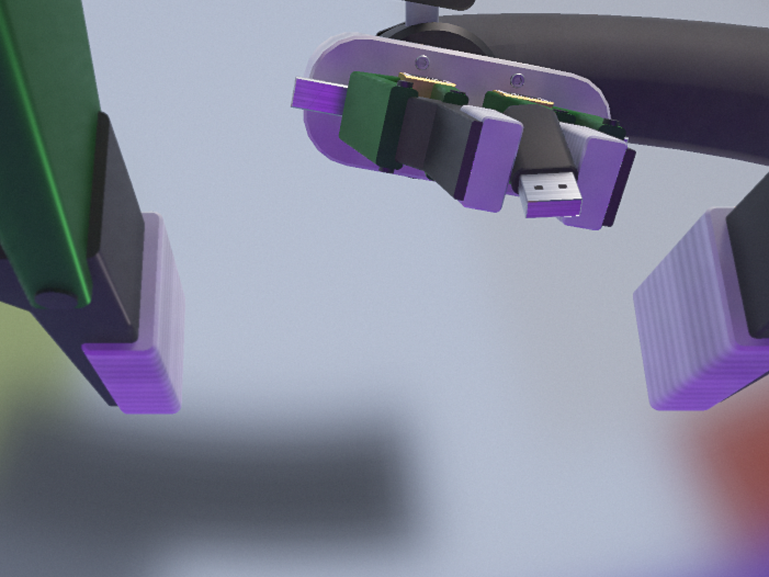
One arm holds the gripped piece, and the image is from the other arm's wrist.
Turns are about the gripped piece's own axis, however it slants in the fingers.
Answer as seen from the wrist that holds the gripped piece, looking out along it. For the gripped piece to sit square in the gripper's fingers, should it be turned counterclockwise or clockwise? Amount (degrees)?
14.7° counterclockwise
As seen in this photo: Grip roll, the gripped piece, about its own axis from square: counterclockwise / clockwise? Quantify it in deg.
14.7° counterclockwise
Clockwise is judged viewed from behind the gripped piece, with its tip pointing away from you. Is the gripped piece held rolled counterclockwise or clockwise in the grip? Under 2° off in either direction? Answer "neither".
clockwise
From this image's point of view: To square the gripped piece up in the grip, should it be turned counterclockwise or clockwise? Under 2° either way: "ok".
clockwise
